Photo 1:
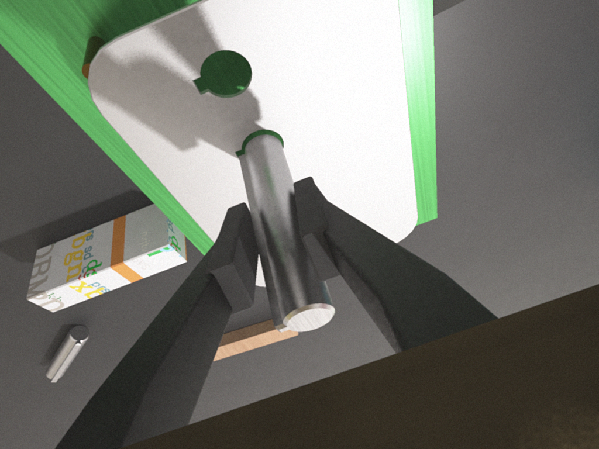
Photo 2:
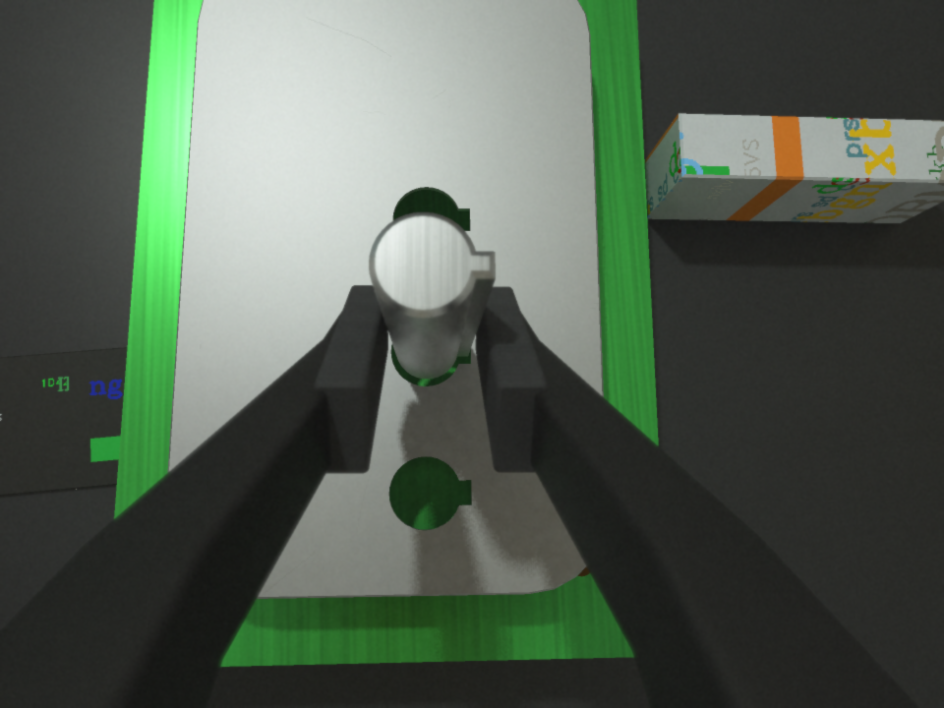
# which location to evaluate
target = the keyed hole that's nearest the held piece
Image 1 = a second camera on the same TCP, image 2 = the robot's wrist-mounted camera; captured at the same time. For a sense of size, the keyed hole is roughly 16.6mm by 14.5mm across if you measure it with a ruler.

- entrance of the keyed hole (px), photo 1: (263, 147)
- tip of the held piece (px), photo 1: (263, 148)
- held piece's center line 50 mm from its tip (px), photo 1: (296, 270)
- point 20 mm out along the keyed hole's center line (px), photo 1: (274, 188)
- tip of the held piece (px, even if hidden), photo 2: (427, 348)
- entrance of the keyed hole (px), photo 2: (426, 351)
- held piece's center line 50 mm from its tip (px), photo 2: (424, 291)
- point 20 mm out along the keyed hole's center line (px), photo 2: (425, 334)
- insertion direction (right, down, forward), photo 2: [-0.06, 0.17, 0.98]
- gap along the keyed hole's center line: 0.2 mm
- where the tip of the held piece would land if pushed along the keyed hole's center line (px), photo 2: (427, 348)
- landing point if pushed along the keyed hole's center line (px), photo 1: (263, 148)

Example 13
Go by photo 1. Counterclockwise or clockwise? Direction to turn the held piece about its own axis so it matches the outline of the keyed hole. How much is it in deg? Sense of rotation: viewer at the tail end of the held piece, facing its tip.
0°

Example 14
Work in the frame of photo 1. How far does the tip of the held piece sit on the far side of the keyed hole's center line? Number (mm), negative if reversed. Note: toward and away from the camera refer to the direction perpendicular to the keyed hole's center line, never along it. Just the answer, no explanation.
0.6

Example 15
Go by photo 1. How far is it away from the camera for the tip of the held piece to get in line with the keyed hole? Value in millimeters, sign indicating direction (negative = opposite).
-0.6
